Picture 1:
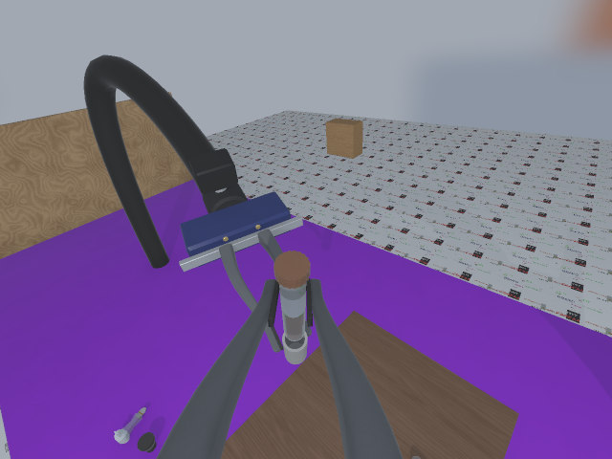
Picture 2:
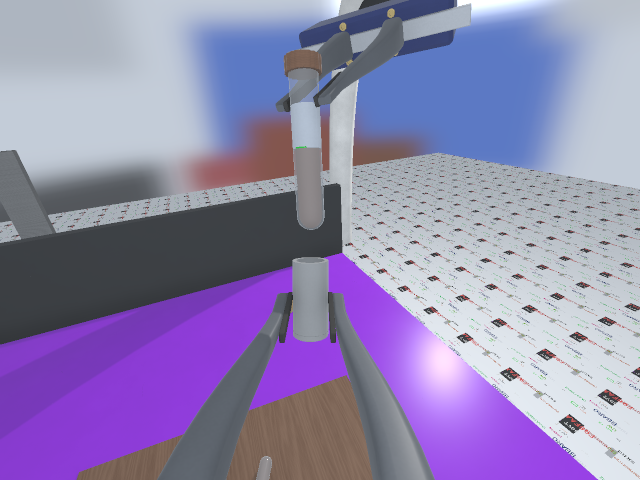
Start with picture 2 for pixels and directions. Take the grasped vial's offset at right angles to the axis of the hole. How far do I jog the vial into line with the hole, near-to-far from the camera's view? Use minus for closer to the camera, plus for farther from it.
-1.4 mm
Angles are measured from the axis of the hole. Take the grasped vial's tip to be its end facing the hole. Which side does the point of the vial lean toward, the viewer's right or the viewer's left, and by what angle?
The viewer's right, 3°
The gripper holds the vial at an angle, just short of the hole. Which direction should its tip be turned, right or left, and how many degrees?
Left, 3 degrees
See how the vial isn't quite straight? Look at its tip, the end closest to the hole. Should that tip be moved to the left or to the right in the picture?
Left
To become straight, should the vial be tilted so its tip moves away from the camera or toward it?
It should be tilted so its tip moves toward the camera.
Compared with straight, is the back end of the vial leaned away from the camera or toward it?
Toward the camera
